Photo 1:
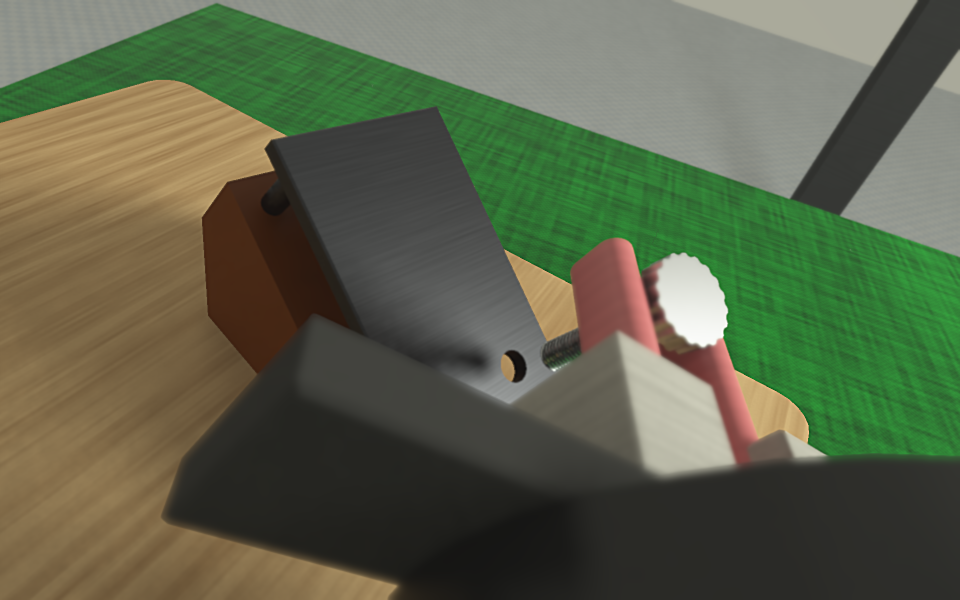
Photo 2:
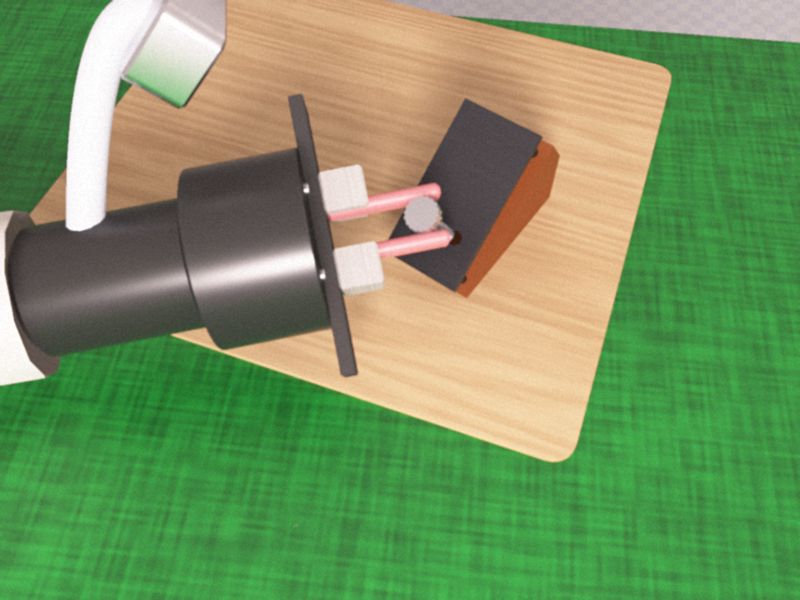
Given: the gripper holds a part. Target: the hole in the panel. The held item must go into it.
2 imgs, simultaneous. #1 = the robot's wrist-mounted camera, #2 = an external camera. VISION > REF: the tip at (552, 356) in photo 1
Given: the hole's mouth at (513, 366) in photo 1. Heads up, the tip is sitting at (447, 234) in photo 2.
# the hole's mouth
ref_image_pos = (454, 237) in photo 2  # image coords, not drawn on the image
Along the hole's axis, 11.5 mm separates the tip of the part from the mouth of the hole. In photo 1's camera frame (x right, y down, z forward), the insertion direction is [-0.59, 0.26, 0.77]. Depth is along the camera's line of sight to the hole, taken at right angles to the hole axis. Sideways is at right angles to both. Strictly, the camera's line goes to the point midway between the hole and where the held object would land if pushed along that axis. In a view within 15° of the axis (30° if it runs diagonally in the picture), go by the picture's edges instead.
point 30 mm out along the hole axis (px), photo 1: (626, 335)
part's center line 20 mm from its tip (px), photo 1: (624, 326)
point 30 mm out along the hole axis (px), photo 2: (434, 228)
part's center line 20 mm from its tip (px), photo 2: (432, 223)
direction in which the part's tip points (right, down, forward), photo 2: [0.34, 0.16, 0.92]
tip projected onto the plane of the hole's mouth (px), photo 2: (454, 238)
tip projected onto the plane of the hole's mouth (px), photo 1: (514, 366)
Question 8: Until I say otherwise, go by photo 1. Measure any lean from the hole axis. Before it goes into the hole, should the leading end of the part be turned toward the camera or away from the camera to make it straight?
toward
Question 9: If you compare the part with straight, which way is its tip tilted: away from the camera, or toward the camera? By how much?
Away from the camera, 5 degrees
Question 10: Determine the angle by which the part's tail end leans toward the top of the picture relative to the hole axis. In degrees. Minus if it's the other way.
4
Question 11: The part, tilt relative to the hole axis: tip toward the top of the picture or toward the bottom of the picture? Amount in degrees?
4 deg down
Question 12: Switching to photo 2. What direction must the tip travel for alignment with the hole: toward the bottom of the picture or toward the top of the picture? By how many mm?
0.1 mm up
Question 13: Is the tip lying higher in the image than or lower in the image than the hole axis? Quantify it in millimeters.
0.1 mm lower
